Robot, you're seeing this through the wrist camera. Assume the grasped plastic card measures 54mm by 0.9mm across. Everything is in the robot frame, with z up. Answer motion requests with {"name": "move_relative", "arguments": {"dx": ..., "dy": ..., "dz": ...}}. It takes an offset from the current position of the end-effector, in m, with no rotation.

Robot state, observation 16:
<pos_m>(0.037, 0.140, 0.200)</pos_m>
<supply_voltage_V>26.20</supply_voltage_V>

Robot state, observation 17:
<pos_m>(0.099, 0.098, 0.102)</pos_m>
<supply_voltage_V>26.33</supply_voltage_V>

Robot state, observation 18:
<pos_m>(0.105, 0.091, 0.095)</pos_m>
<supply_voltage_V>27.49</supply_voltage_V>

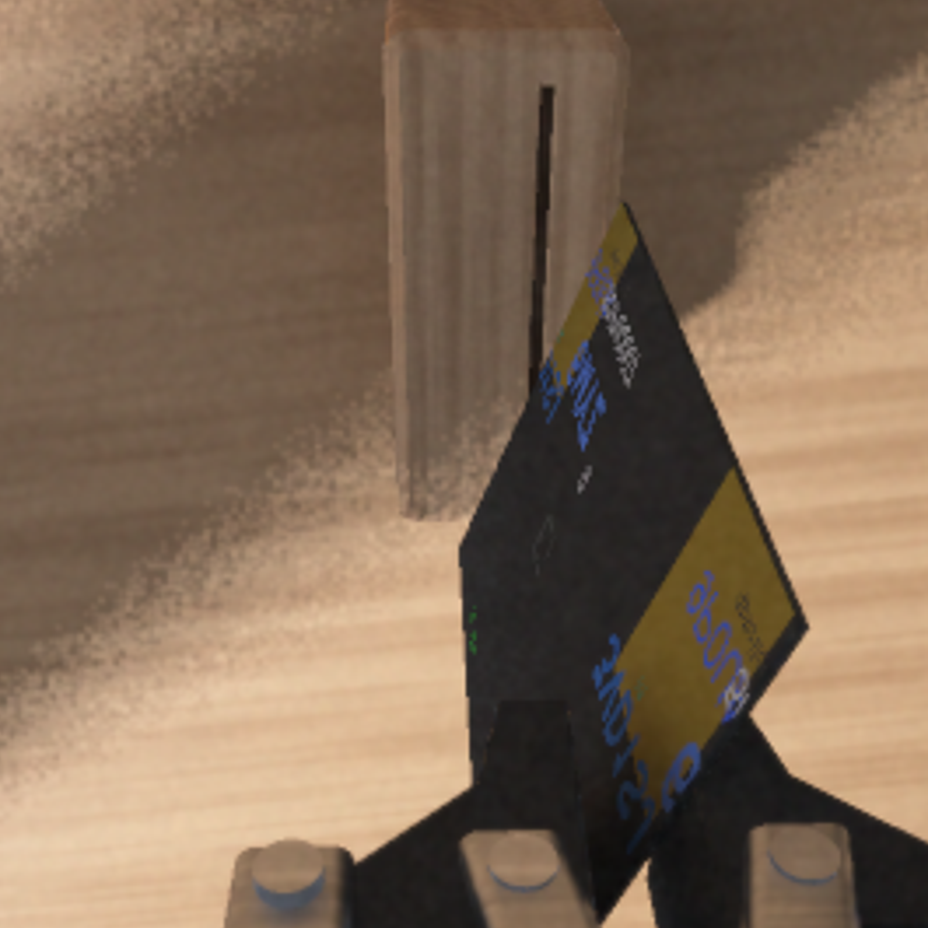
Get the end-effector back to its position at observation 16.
{"name": "move_relative", "arguments": {"dx": -0.068, "dy": 0.049, "dz": 0.105}}
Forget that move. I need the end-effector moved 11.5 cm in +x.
{"name": "move_relative", "arguments": {"dx": 0.115, "dy": 0.000, "dz": 0.000}}
